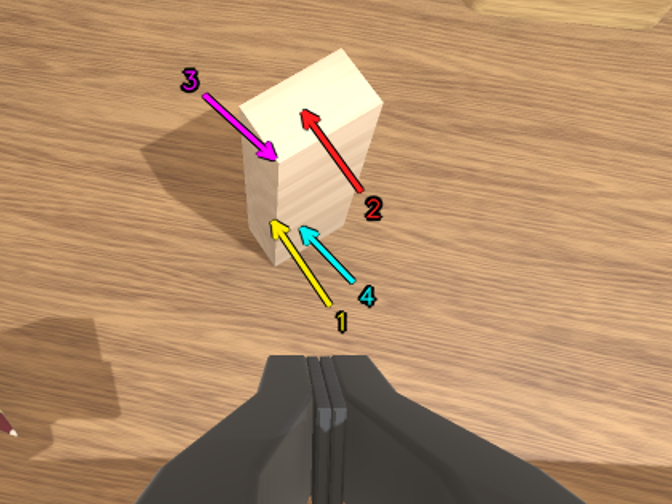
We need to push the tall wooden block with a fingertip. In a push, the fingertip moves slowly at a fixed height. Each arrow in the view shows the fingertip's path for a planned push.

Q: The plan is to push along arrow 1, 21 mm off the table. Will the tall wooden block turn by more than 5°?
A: Yes.
